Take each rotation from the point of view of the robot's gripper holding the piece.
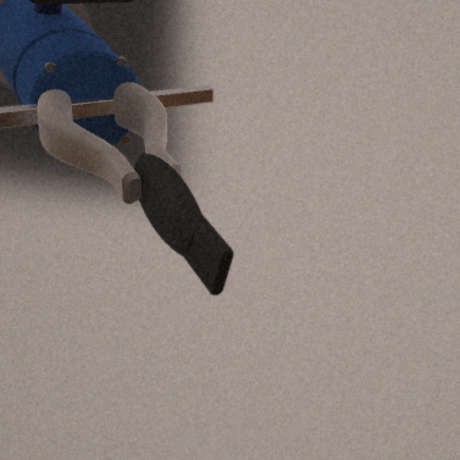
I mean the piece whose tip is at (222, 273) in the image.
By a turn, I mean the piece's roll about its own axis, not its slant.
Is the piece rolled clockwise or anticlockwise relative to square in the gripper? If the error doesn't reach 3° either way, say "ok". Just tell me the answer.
anticlockwise

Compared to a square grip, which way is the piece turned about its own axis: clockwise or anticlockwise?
anticlockwise
